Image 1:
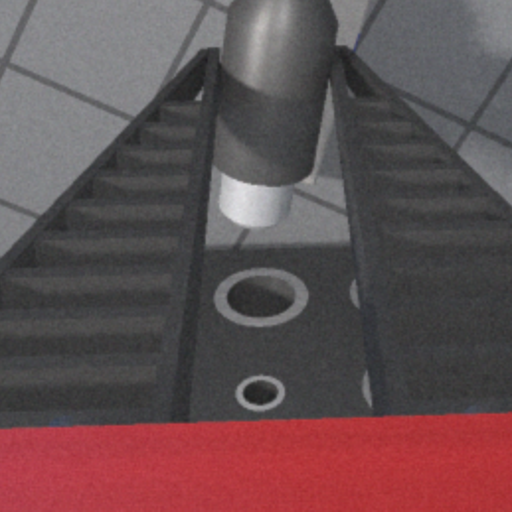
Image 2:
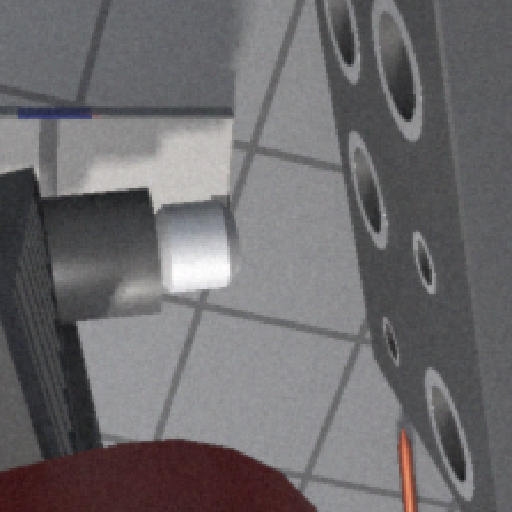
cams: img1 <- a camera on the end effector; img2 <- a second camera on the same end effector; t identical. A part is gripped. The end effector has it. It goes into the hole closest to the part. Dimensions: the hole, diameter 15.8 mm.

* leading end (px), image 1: (253, 215)
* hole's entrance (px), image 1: (261, 296)
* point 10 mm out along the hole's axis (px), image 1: (260, 259)
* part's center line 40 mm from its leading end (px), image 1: (279, 45)
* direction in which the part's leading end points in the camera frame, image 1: [-0.15, 0.91, 0.38]
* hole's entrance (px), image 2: (367, 190)
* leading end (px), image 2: (234, 241)
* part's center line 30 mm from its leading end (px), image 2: (61, 259)
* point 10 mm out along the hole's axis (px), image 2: (311, 203)
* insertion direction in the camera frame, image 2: [0.97, -0.24, -0.06]
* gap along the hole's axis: 25 mm
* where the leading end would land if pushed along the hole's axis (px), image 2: (376, 207)
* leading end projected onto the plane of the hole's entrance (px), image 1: (256, 311)

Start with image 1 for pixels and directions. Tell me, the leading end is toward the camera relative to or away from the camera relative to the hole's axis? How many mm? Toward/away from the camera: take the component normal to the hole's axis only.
toward, 5 mm

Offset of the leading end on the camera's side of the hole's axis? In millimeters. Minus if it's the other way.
5

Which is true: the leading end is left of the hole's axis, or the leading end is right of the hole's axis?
left

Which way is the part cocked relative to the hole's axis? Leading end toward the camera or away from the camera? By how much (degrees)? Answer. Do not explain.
away, 1°

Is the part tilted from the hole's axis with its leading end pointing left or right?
left

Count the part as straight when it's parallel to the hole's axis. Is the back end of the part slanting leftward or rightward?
It slants rightward.
